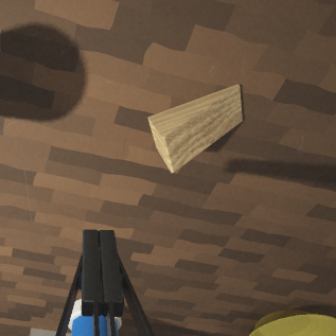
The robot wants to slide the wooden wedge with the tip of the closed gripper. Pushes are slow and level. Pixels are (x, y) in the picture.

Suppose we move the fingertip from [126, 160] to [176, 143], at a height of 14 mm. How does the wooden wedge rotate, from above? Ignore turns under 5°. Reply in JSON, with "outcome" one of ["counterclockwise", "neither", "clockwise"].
{"outcome": "counterclockwise"}
